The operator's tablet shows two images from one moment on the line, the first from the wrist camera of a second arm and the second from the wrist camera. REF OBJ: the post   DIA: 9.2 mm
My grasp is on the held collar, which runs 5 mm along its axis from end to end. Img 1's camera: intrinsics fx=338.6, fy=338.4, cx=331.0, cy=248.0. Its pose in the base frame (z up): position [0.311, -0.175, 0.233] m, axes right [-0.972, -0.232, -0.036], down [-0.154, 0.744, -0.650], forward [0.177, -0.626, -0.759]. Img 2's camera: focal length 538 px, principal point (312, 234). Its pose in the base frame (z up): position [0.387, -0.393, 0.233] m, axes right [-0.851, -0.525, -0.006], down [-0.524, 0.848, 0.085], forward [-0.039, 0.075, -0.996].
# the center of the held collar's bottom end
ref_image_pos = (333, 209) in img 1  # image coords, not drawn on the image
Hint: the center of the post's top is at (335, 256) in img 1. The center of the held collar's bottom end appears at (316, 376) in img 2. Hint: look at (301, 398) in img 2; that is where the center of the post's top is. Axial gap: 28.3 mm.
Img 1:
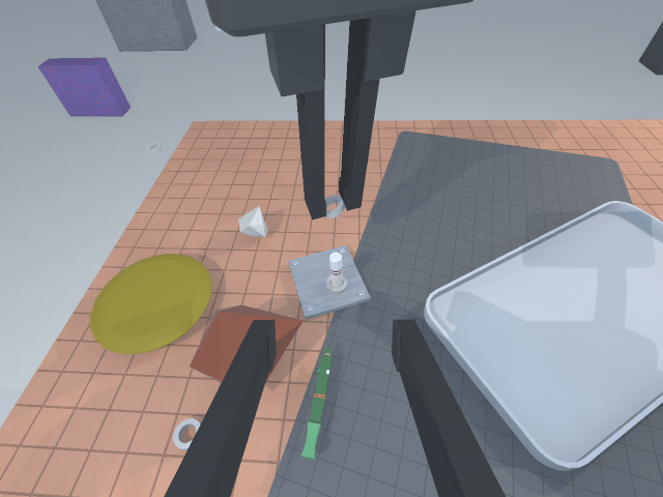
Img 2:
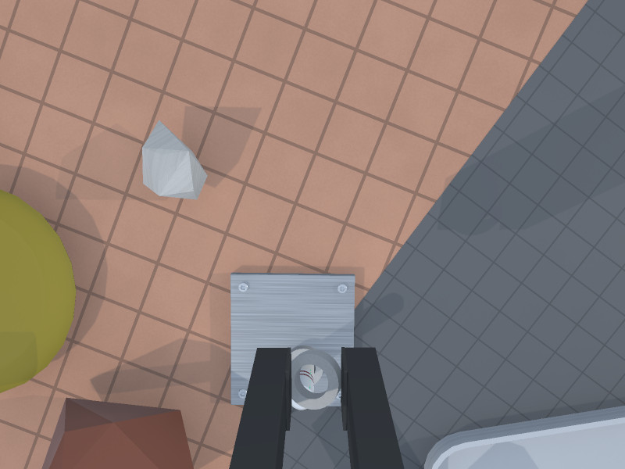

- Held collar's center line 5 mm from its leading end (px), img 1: (331, 204)
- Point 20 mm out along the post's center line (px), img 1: (334, 237)
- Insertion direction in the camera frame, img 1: [0.04, 0.65, 0.76]
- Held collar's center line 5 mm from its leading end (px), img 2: (311, 381)
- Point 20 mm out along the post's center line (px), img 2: (299, 422)
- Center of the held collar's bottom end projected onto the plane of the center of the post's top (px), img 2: (315, 349)
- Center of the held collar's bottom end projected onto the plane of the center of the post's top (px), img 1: (334, 236)
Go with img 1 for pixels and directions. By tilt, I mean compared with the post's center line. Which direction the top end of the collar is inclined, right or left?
It is inclined to the left.
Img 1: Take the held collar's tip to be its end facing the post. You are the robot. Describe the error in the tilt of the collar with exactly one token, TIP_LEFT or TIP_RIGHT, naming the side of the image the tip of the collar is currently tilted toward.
TIP_RIGHT
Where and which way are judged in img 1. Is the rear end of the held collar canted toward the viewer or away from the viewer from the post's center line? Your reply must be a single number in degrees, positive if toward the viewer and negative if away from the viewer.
+4
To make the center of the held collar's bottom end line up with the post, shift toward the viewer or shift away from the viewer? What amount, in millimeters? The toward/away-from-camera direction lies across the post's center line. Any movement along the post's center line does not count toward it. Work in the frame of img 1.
Toward, 19 mm
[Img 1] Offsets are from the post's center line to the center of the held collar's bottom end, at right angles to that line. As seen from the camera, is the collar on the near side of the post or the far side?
far
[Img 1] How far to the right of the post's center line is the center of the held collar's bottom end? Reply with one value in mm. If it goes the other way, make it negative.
0
